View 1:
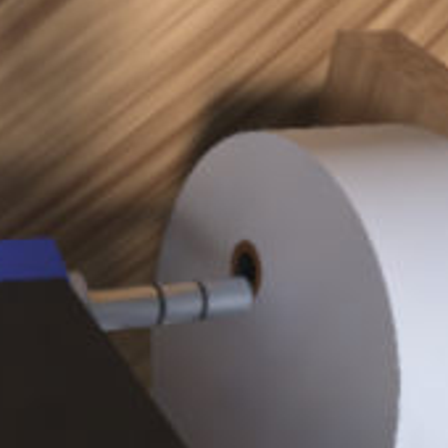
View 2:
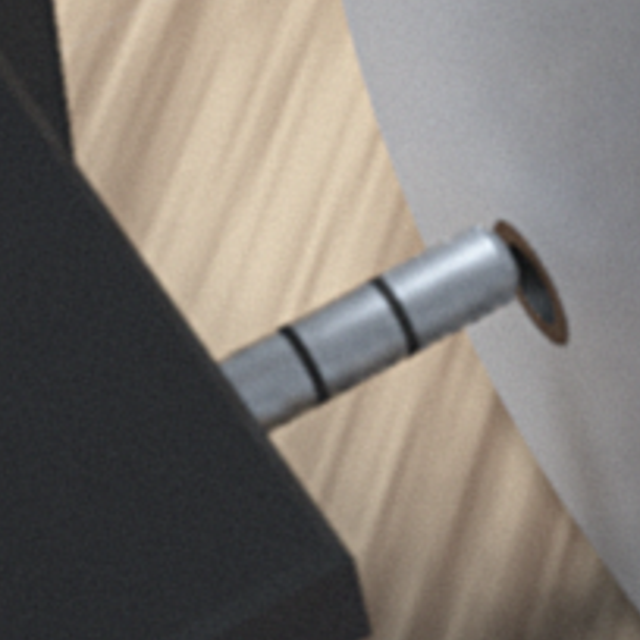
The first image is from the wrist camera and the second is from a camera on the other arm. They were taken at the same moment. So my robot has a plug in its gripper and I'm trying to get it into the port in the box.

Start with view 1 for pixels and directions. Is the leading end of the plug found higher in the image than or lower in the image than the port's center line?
lower
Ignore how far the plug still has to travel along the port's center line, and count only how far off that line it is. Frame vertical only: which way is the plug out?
Toward the bottom
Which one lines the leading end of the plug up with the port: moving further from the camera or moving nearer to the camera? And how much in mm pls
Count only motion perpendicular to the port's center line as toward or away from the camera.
4 mm further
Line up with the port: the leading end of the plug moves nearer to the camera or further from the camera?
further
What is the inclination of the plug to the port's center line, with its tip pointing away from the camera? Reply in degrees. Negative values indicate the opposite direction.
0
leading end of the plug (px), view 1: [245, 294]
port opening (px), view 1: [245, 271]
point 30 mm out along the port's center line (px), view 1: [83, 287]
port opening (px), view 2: [531, 283]
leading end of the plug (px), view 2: [502, 258]
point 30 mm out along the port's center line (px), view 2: [182, 472]
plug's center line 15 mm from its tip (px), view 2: [325, 353]
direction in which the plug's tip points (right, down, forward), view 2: [0.83, -0.50, 0.26]
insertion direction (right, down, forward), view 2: [0.83, -0.50, 0.26]
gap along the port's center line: 2 mm
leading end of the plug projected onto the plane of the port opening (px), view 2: [530, 243]
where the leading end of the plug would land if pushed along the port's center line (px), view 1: [258, 293]
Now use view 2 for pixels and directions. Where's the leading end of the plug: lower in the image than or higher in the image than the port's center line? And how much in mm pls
3 mm higher
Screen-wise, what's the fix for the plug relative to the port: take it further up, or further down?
Take it further down on the screen.
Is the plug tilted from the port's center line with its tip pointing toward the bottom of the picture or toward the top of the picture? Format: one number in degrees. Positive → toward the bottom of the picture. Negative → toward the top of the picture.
0
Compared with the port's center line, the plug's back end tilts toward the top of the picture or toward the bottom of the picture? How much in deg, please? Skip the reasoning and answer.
0°
